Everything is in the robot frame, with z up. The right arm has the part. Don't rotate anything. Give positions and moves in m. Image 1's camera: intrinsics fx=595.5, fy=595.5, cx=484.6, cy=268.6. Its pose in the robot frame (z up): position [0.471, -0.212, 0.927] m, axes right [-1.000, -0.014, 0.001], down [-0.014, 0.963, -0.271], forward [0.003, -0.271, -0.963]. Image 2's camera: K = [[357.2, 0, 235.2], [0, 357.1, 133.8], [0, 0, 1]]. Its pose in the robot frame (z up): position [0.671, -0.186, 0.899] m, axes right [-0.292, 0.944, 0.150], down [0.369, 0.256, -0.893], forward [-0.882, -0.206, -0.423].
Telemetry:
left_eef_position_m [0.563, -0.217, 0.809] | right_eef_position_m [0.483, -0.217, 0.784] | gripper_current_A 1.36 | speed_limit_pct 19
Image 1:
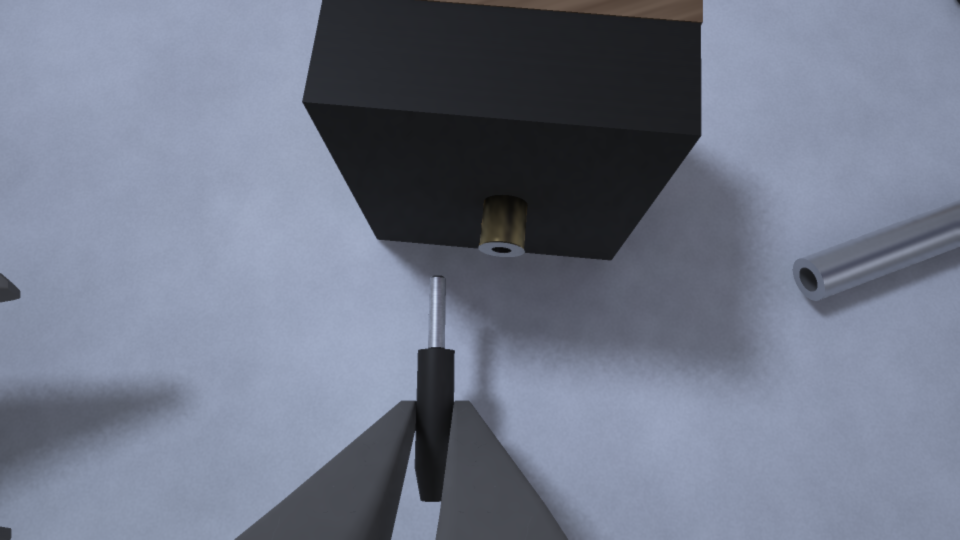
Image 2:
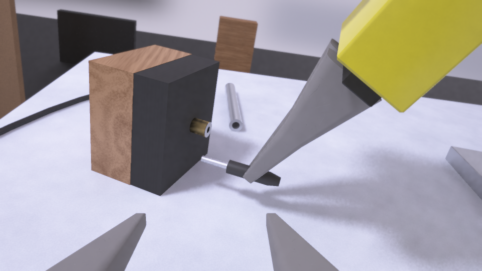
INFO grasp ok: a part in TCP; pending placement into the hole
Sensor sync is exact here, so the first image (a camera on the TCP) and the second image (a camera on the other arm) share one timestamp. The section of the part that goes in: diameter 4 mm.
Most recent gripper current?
1.36 A
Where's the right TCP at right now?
[0.483, -0.217, 0.784]
